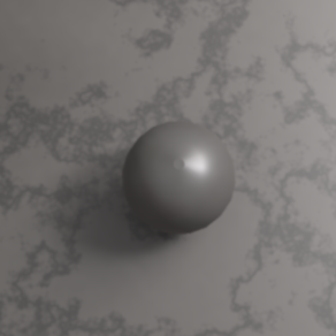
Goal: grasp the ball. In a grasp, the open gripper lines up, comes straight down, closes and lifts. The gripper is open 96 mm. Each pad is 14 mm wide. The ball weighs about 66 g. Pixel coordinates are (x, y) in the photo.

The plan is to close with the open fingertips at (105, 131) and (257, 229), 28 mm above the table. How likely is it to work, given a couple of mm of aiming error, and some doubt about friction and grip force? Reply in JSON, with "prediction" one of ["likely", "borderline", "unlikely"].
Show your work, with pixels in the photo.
Way in: clear.
The fingers overlap it by 31 mm from their tips.
Width at the pads: 58 mm
Once gripped, the pads press on it head-on.
Weight: about 66 g
Center of mass: (178, 177), 1 mm horizontally from the middle of where it's gripped
The pads can hold that.
Answer: {"prediction": "likely"}
